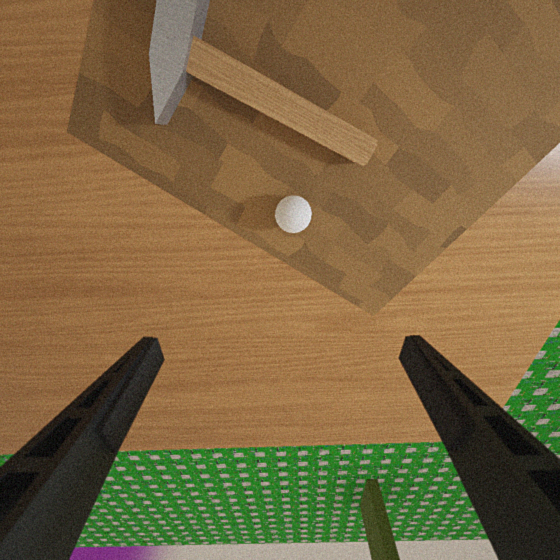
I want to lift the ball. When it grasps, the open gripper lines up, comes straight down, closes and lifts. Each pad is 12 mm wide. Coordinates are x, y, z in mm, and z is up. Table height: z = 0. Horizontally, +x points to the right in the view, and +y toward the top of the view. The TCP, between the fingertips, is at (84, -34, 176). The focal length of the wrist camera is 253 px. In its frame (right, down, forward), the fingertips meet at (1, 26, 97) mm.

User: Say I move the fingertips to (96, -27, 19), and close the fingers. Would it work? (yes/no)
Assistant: yes

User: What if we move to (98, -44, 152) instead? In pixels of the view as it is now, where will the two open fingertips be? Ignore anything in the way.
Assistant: (215, 327) and (404, 326)

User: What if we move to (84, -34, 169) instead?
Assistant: (169, 334) and (393, 332)

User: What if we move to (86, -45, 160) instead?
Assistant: (185, 340) and (385, 338)

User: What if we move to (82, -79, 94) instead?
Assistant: (216, 311) and (338, 310)
